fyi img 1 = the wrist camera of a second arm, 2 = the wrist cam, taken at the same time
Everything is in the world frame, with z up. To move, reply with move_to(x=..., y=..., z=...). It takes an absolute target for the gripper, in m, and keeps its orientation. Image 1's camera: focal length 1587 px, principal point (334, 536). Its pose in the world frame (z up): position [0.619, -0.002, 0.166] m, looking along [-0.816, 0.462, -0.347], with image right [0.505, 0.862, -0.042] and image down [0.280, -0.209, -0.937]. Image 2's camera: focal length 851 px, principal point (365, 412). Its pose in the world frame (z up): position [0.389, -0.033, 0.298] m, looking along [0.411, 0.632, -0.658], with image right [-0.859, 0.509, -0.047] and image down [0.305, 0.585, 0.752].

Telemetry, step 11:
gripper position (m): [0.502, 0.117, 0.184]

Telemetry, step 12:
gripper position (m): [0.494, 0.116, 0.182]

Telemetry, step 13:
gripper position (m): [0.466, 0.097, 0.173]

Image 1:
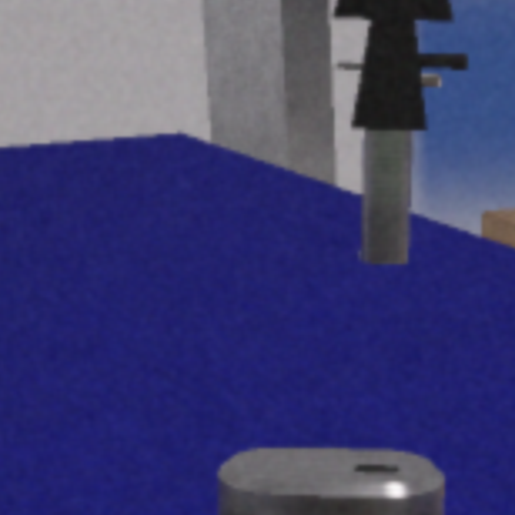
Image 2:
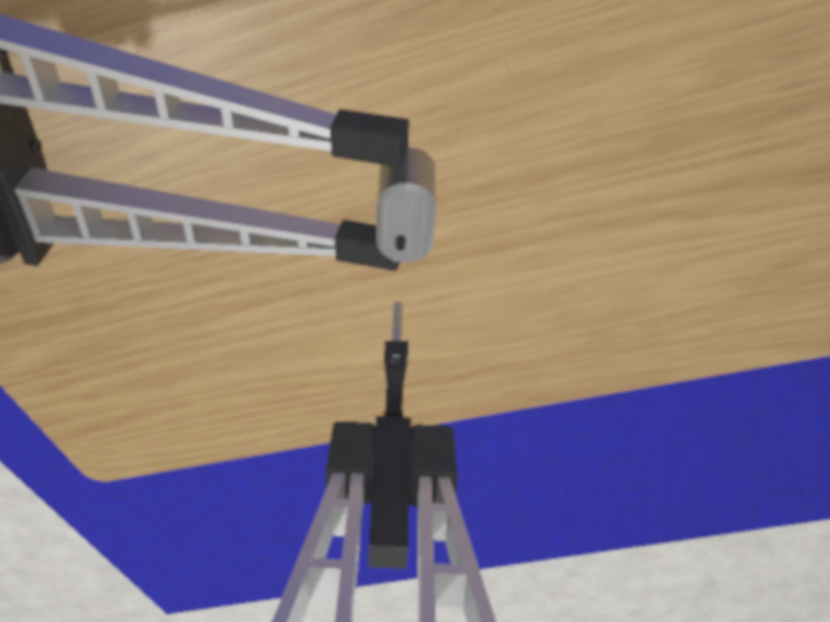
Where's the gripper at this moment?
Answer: [0.466, 0.097, 0.173]
